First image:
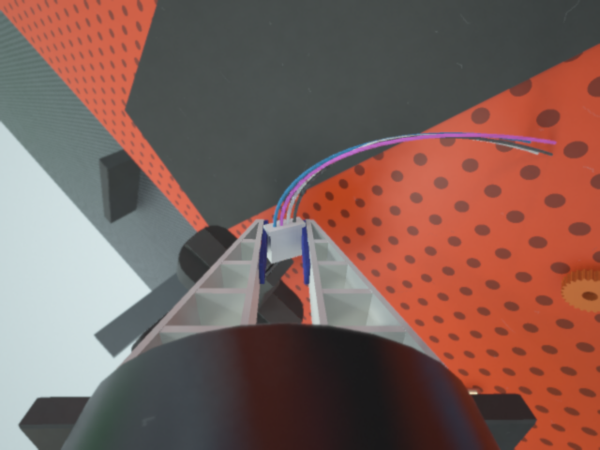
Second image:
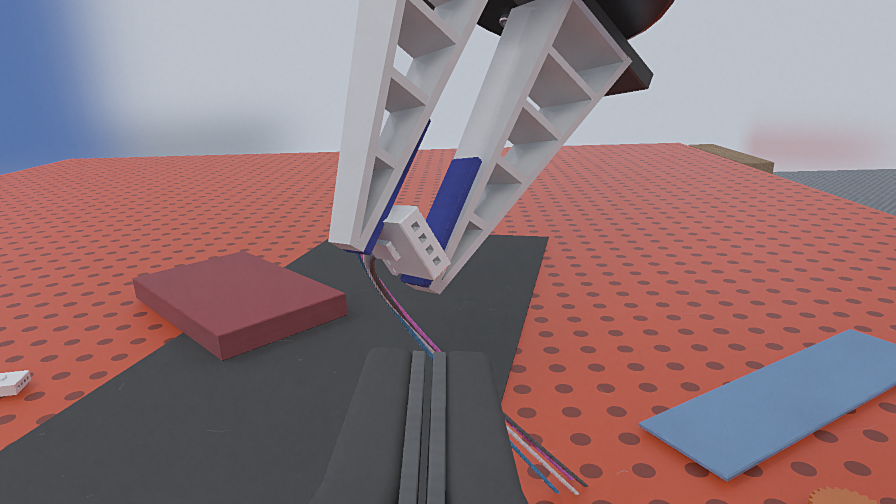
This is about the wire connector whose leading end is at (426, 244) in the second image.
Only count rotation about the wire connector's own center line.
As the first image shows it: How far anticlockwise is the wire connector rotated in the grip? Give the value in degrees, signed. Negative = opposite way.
25

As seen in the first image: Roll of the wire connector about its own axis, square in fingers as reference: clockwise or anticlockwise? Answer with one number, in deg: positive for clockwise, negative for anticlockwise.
-25
